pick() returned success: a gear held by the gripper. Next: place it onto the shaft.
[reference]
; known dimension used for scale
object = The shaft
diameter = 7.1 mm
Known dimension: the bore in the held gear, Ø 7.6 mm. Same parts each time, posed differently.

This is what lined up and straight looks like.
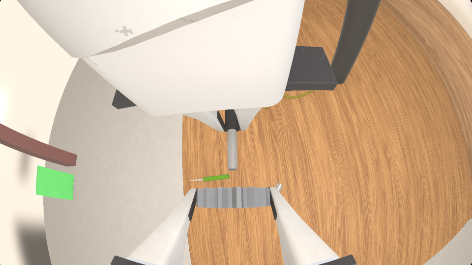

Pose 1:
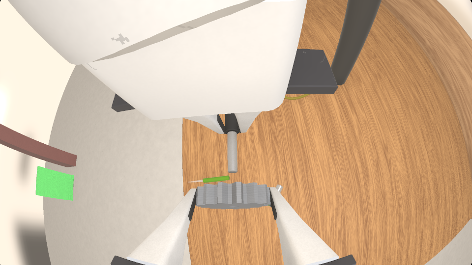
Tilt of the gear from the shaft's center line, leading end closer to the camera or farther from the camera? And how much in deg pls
Farther, 6 degrees
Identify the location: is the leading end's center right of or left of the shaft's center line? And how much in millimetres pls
0.0 mm
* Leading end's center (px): x=232, y=189

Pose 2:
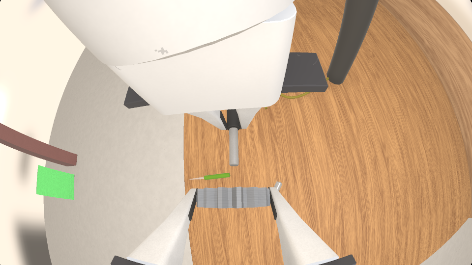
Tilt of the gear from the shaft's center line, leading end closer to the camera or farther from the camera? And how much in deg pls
0 degrees
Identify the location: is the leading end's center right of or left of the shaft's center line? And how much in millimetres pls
Left, 1.2 mm
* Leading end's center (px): x=232, y=190

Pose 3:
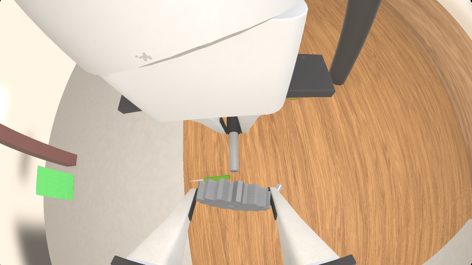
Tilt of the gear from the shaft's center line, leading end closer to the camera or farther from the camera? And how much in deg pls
Farther, 8 degrees
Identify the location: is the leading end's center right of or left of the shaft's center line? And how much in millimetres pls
Left, 0.3 mm
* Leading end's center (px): x=234, y=189
